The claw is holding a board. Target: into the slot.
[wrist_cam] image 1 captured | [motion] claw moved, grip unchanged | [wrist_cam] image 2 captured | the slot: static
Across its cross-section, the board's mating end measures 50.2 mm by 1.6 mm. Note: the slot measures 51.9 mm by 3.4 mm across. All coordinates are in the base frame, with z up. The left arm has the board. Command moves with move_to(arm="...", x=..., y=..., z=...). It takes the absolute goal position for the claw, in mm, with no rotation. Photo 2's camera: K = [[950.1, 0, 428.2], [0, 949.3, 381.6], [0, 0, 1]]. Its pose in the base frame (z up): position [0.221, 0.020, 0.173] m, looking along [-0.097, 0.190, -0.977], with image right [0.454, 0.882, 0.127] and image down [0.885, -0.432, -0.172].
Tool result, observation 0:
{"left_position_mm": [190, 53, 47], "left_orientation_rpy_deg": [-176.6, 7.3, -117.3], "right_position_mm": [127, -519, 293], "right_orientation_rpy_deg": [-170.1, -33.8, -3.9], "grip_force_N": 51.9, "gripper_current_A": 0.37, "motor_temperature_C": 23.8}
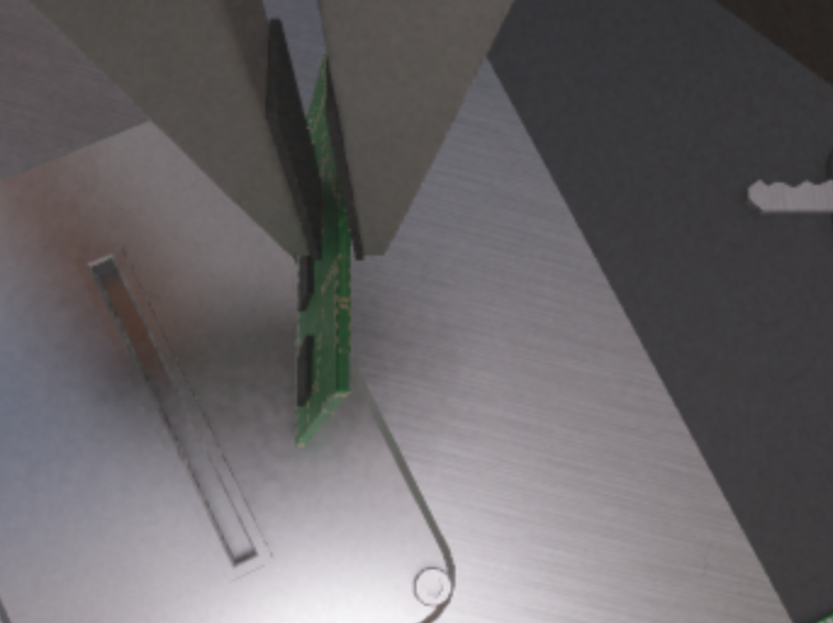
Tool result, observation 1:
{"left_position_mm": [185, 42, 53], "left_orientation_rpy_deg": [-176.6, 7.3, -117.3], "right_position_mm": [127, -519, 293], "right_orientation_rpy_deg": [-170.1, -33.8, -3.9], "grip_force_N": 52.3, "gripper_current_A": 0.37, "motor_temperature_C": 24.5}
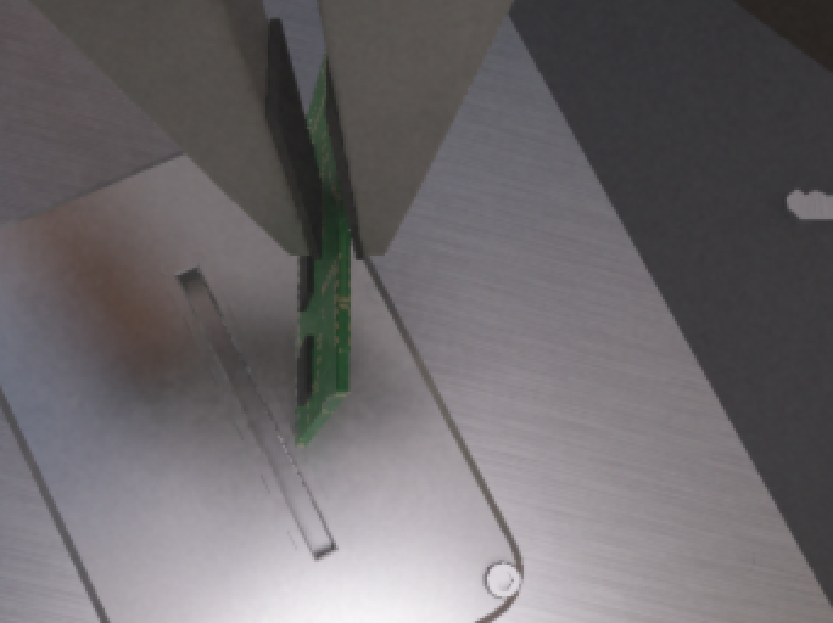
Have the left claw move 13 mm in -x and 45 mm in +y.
move_to(arm="left", x=172, y=87, z=53)

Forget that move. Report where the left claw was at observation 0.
[190, 53, 47]
